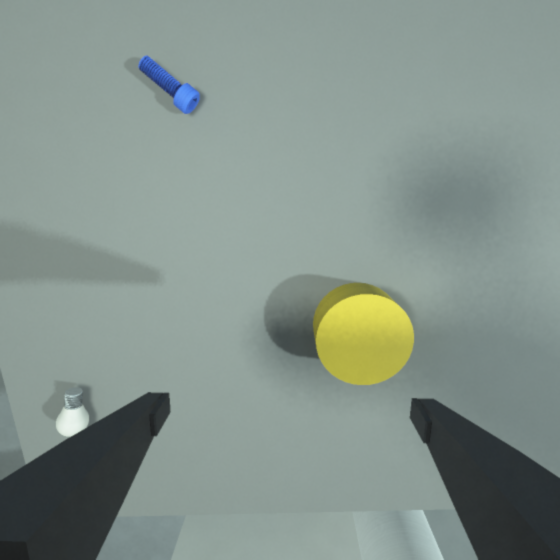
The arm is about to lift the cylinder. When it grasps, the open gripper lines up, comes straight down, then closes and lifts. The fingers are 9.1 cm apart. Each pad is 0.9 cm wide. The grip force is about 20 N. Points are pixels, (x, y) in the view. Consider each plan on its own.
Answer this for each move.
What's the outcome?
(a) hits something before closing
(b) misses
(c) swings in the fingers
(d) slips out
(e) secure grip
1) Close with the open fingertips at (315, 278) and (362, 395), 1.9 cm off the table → e
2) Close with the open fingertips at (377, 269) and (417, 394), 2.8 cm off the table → d
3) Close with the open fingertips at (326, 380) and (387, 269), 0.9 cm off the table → e
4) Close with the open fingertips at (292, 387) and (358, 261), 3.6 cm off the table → b
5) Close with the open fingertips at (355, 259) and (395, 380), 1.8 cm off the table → e
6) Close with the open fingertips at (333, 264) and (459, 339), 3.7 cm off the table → b
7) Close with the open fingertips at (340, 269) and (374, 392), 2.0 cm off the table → e
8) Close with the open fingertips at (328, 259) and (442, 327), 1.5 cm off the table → d
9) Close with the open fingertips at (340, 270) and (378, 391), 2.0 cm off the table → e
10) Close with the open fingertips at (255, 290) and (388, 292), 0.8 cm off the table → a
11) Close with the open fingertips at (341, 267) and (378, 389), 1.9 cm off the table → e
